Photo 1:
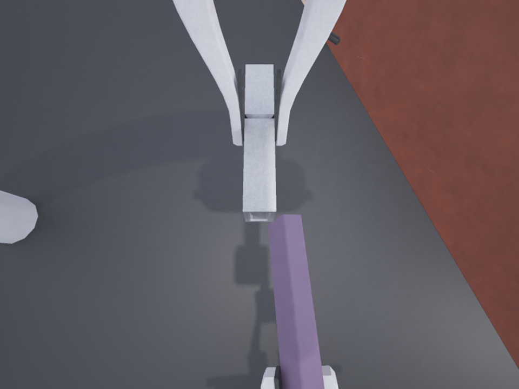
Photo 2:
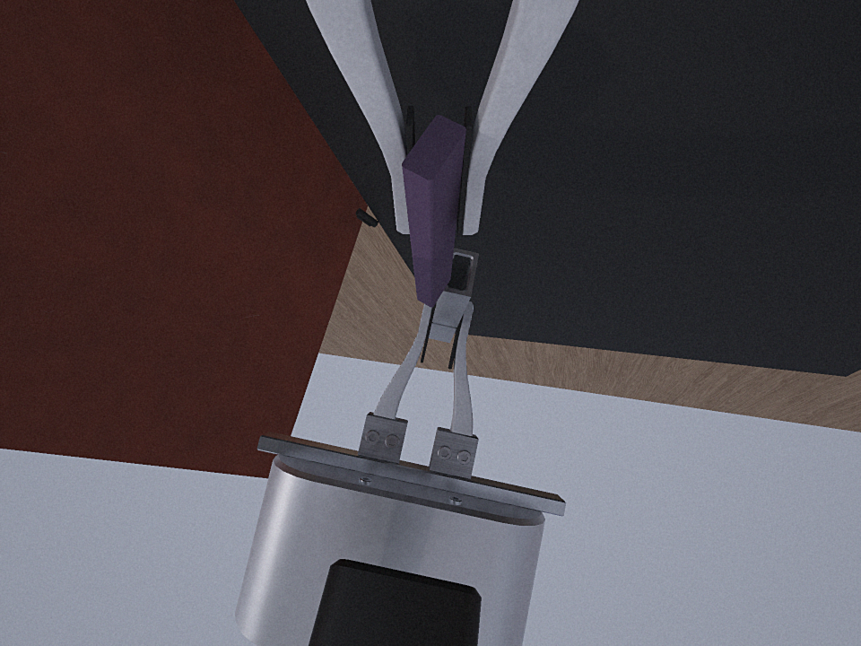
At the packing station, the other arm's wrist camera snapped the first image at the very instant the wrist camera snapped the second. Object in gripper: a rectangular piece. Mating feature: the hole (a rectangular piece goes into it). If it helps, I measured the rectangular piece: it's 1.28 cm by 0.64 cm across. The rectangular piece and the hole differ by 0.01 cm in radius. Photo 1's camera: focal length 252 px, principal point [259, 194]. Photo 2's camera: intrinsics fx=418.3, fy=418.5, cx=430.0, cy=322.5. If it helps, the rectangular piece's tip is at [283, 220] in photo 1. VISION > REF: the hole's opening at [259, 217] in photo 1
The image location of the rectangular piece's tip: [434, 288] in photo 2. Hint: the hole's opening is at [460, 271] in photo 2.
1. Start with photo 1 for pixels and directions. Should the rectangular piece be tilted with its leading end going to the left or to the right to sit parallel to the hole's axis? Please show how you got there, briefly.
Leading end at [283, 220]
30 mm back along its center line: [295, 325]
If it were straight, that would be at [286, 324]
The difference has a component of 8.3 px to the right
At about 3.59 px/mm, that's 8.3 / 3.59 = 2.3 mm
Its rear end leans asin(2.3 / 30) = 4° that way, so its leading end points to the left
So: Right
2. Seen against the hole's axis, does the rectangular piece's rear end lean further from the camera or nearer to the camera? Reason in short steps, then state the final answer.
If it were straight, the rectangular piece would be seen about 79° from end-on
It's seen about 76° from end-on
Its rear end leans 79 - 76 = 3° nearer to the camera, so its leading end points further from the camera
So: Nearer
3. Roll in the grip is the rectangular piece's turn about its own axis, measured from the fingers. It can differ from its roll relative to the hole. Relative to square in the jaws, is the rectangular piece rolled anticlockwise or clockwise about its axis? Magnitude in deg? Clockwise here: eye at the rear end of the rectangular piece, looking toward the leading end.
30° clockwise
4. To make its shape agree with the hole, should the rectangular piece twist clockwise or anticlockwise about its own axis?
Anticlockwise
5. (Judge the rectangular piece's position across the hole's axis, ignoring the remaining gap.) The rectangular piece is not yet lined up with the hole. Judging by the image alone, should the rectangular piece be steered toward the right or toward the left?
Toward the left
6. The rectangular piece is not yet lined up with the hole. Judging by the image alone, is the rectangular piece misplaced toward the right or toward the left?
Toward the right
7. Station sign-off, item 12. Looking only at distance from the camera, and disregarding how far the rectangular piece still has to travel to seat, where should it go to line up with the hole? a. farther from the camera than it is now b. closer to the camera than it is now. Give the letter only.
a
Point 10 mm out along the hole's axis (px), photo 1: [259, 245]
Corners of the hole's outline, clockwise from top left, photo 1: [249, 212], [269, 212], [268, 220], [250, 220]
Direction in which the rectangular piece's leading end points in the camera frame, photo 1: [-0.07, -0.93, 0.35]
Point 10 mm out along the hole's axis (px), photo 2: [464, 258]
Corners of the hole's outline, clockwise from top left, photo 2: [454, 253], [472, 257], [466, 290], [447, 286]
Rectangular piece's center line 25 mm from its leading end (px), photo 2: [434, 256]
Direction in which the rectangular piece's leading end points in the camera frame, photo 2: [0.01, 0.28, 0.96]
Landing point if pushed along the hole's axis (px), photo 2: [433, 291]
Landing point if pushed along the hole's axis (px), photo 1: [283, 210]
